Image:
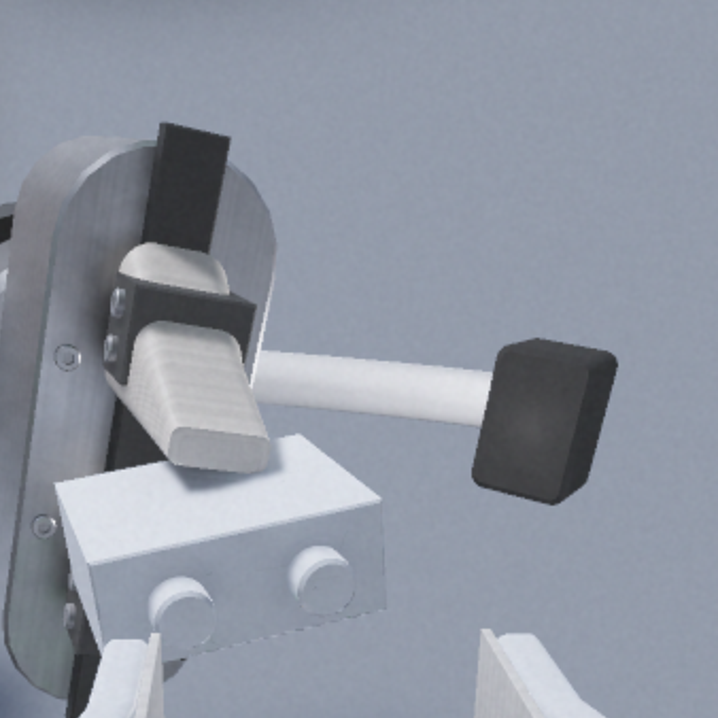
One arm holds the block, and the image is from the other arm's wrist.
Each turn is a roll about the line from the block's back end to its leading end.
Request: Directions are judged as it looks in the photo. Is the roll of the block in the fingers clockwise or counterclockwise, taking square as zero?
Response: Counterclockwise

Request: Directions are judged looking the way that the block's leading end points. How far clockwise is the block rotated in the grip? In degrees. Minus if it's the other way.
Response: 19

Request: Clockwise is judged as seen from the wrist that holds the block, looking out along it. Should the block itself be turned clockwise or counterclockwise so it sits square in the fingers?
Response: Counterclockwise

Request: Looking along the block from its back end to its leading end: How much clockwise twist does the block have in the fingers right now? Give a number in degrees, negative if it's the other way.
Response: 19
